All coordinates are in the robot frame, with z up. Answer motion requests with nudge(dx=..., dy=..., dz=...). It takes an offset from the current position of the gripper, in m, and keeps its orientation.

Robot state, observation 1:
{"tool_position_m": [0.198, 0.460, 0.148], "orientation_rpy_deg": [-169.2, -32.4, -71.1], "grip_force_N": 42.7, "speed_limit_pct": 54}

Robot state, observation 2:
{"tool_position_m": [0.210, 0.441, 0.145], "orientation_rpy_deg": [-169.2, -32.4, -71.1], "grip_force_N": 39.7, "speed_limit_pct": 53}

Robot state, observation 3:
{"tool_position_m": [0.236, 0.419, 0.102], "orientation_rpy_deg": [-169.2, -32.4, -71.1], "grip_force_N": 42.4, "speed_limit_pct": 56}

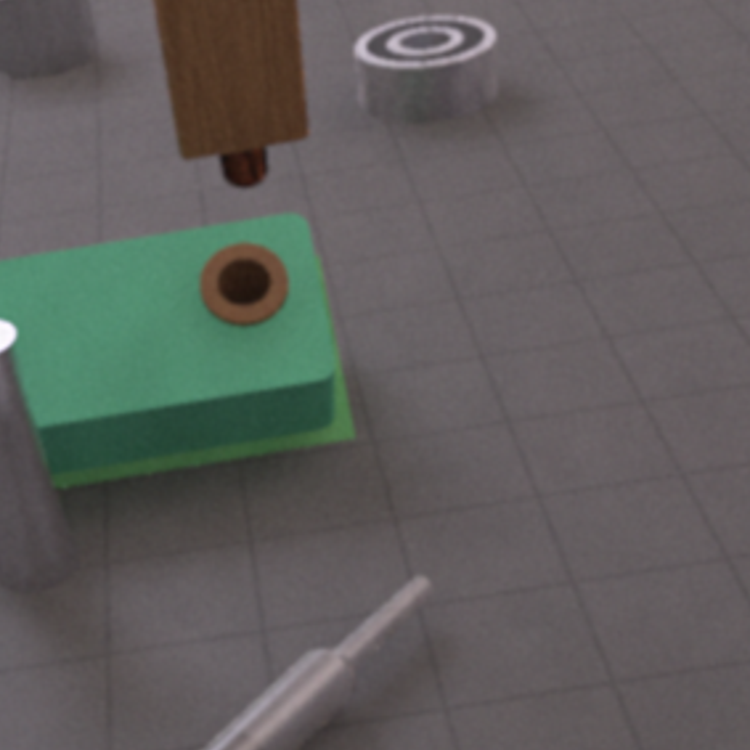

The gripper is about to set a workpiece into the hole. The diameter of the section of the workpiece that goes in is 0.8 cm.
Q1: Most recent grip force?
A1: 42.4 N

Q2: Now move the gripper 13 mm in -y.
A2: nudge(dx=0.000, dy=-0.013, dz=0.000)
